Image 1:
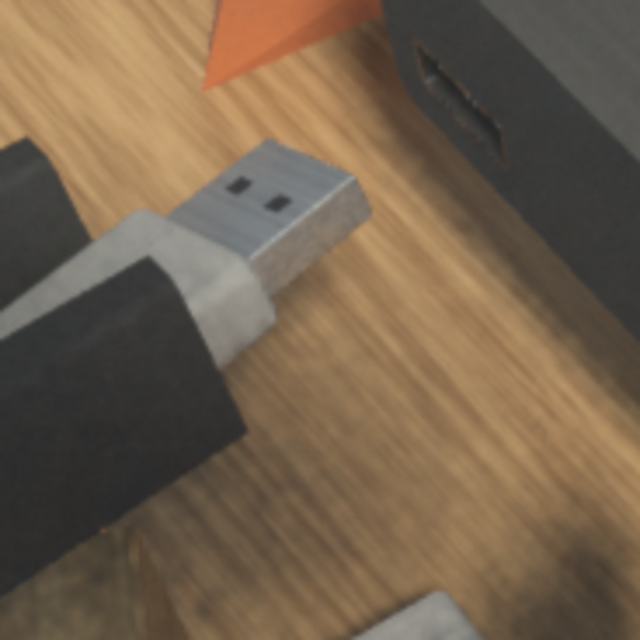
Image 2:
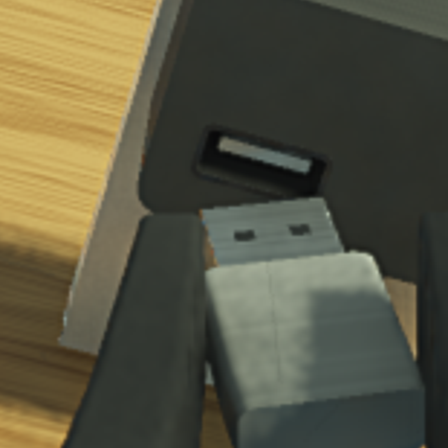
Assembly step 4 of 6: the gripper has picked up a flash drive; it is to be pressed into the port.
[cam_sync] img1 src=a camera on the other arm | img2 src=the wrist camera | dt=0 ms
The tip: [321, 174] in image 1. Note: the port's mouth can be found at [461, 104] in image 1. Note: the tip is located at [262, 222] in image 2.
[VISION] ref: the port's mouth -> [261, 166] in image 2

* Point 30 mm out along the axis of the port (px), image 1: [147, 282]
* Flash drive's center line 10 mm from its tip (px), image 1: [229, 247]
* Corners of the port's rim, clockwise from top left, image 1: [415, 41], [499, 128], [507, 167], [425, 81]
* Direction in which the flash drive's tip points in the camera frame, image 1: [0.62, -0.61, 0.50]
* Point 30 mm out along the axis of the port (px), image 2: [255, 321]
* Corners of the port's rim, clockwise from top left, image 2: [210, 128], [327, 161], [312, 203], [196, 171]
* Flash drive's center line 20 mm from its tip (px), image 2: [302, 340]
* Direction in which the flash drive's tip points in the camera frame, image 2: [-0.19, -0.43, 0.88]
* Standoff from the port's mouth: 14 mm
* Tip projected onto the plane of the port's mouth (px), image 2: [264, 157]
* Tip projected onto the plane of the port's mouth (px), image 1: [459, 96]
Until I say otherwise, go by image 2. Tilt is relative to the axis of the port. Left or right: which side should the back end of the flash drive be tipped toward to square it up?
Left
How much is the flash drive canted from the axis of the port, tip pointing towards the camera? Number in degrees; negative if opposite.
+2
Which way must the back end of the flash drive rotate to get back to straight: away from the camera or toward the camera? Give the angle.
Toward the camera, 2°
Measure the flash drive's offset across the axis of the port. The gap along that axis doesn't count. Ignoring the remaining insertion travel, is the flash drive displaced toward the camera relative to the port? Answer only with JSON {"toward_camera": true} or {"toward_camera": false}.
{"toward_camera": true}
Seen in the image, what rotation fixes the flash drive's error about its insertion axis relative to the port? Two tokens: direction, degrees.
clockwise 18
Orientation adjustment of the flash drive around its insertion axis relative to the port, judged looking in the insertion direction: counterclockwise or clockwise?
clockwise
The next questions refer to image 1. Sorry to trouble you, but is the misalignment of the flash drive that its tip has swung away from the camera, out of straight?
Yes
